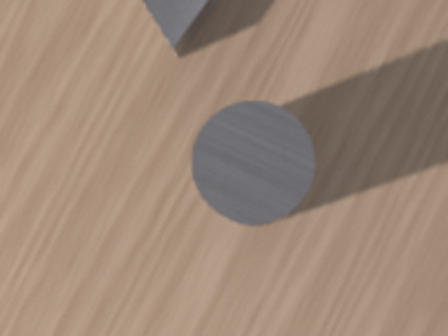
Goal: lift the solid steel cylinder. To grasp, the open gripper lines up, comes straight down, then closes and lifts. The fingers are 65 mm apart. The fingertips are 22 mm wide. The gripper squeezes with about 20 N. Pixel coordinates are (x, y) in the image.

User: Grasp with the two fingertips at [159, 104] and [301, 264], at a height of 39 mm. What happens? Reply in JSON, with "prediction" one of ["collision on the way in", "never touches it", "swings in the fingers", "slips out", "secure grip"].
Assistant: {"prediction": "secure grip"}
